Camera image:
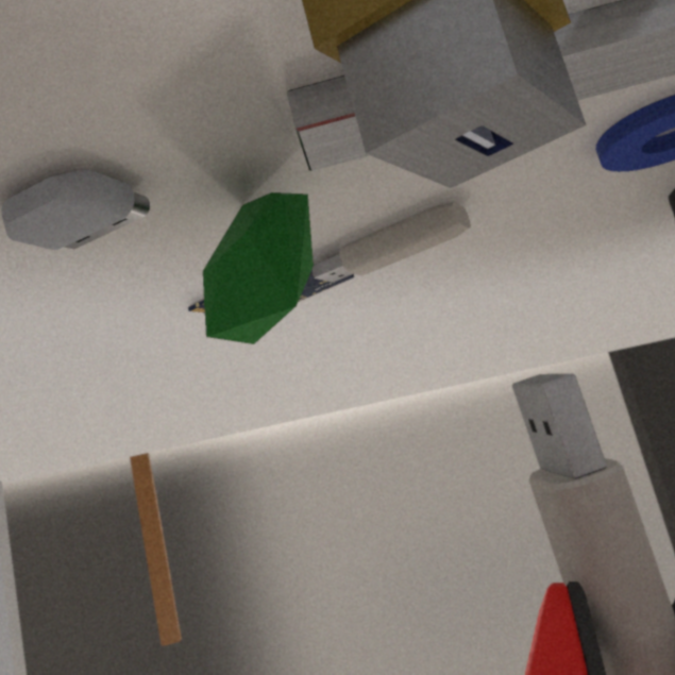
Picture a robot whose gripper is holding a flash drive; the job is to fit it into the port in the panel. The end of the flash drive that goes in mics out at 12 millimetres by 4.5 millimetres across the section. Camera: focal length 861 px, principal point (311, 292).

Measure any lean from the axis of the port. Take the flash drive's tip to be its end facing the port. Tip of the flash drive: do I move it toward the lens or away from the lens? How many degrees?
Away from the lens, 12.6°

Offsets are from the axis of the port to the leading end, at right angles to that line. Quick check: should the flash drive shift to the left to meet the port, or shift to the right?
It should shift to the right.

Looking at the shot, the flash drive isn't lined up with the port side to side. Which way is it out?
Left

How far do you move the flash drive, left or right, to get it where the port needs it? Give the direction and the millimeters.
2.2 mm right

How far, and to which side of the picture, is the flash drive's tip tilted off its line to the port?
1.8° to the left

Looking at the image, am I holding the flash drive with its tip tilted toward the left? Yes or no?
Yes

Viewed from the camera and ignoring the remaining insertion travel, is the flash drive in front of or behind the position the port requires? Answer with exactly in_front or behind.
in_front

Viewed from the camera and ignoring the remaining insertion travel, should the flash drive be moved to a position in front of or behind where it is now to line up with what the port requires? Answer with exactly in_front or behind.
behind

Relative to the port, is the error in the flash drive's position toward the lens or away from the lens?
Toward the lens
